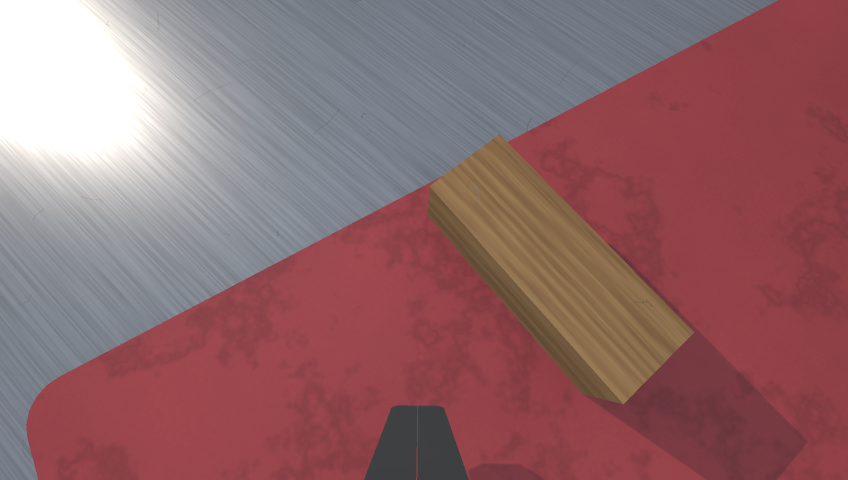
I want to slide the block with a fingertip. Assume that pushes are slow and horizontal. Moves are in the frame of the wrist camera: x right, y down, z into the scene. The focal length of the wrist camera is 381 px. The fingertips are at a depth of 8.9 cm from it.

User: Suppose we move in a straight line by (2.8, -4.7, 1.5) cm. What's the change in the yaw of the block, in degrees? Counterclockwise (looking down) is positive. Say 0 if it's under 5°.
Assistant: -35

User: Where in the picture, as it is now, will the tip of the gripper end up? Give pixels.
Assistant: (522, 214)

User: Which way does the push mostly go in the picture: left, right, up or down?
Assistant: up

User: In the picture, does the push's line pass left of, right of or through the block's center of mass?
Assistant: Left of it
